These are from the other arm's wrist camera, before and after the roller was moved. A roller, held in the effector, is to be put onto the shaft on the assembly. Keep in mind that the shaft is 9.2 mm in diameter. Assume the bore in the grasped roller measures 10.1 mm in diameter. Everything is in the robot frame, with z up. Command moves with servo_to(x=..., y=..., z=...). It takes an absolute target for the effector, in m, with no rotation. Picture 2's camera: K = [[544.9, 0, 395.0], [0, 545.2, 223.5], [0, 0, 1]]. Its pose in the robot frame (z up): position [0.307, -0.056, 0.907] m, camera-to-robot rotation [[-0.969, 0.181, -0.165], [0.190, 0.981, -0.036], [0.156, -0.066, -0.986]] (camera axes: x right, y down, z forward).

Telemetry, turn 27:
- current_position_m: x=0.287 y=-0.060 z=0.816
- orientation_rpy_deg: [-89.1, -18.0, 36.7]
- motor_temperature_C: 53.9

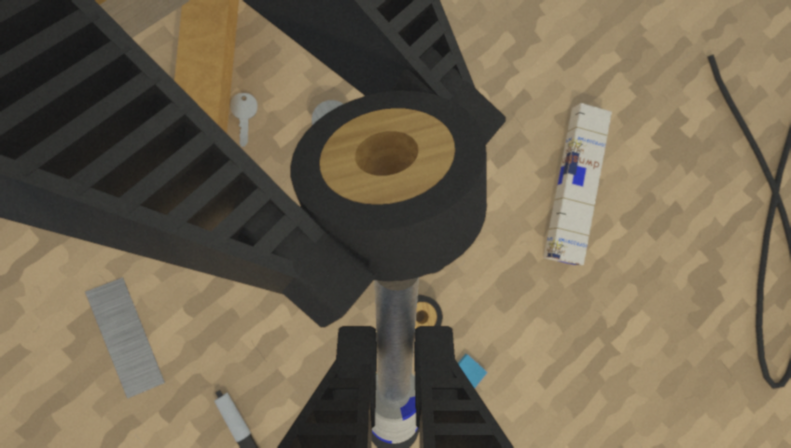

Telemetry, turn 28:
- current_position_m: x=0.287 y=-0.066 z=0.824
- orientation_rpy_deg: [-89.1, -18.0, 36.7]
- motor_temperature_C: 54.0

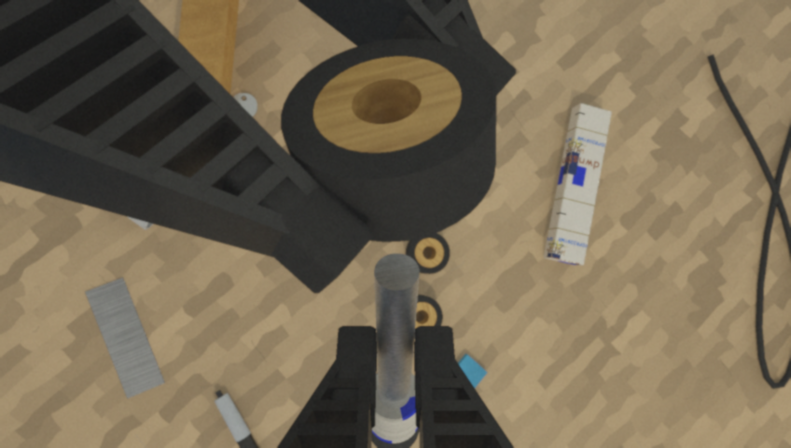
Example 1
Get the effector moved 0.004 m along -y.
servo_to(x=0.287, y=-0.070, z=0.824)
